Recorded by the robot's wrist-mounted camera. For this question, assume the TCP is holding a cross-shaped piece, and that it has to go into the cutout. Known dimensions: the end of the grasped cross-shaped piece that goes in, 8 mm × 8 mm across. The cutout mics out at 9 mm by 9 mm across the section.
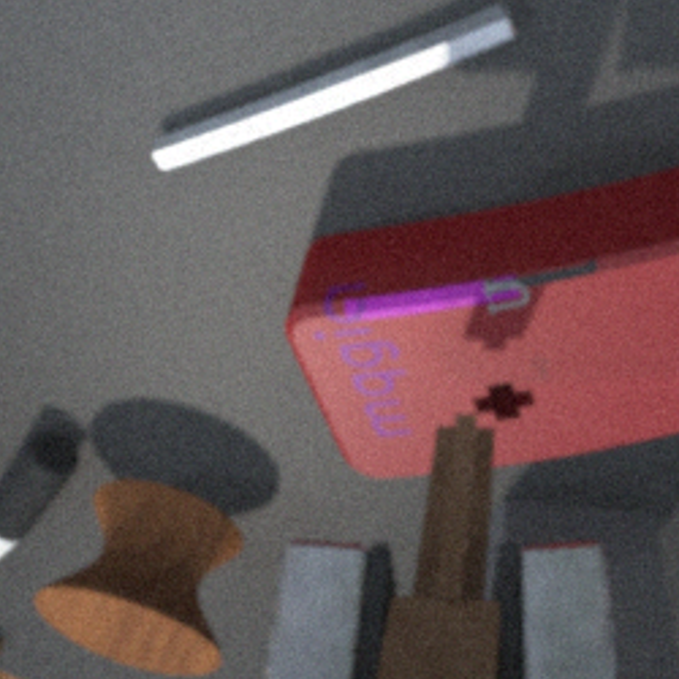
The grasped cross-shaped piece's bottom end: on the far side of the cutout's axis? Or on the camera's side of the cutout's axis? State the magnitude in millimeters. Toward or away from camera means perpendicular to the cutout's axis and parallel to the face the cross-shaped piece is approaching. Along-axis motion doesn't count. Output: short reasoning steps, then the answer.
Tip at (466, 432), cutout at (504, 402)
Gap along the axis ≈ 10.7 mm
Pushed straight in, it lands at (467, 380)
Its miss has a component of 23.1 px towards the camera
Scale that way ≈ 4.16 px/mm
Offset = 23.1 / 4.16 = 5.6 mm
Final answer: camera's side, 5.6 mm
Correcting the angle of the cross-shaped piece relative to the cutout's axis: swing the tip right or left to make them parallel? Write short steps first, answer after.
Tip at (466, 432)
30 mm back along its center line: (448, 597)
If it were straight, that would be at (460, 611)
The difference has a component of 11.3 px left
At about 8.96 px/mm, that's 11.3 / 8.96 = 1.3 mm
Its back end leans asin(1.3 / 30) = 2° that way, so its tip points right
Final answer: left
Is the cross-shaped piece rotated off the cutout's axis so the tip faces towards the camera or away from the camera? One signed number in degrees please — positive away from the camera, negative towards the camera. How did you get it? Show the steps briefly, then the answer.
If it were straight, the cross-shaped piece would be seen about 51° from end-on
It's seen about 44° from end-on
Its back end leans 51 - 44 = 7° towards the camera, so its tip points away from the camera
Final answer: +7
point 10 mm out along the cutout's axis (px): (505, 450)
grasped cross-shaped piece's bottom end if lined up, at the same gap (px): (505, 453)
